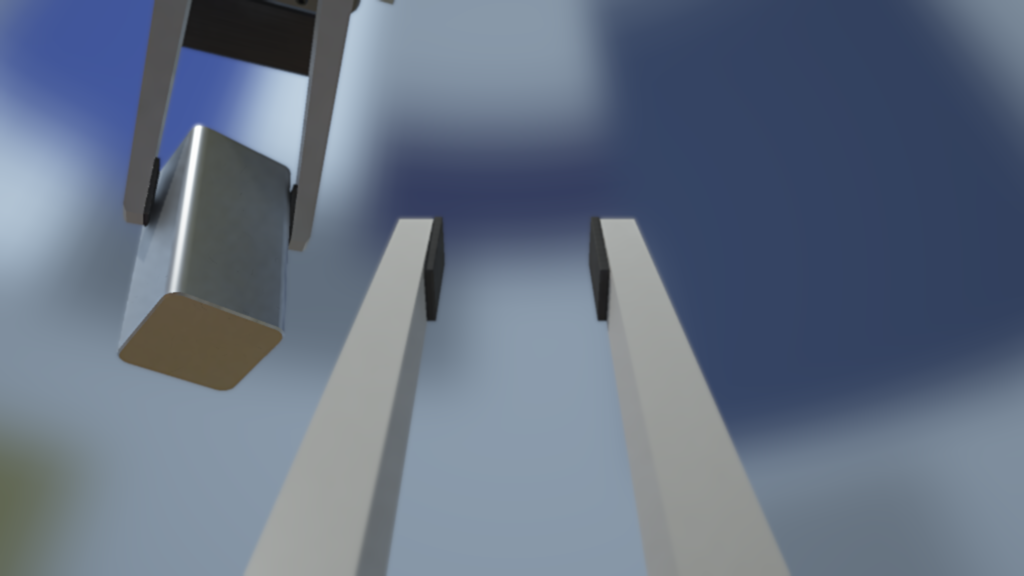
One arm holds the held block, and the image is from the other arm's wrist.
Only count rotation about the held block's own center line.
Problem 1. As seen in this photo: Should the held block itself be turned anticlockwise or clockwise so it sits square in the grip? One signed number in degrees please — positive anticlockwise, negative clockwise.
21.0

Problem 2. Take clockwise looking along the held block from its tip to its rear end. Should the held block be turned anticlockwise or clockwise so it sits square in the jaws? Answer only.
anticlockwise

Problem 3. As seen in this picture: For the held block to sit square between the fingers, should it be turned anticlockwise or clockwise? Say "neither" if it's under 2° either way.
anticlockwise

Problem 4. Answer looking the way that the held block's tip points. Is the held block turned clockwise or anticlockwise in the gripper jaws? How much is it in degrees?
anticlockwise, 21.0°
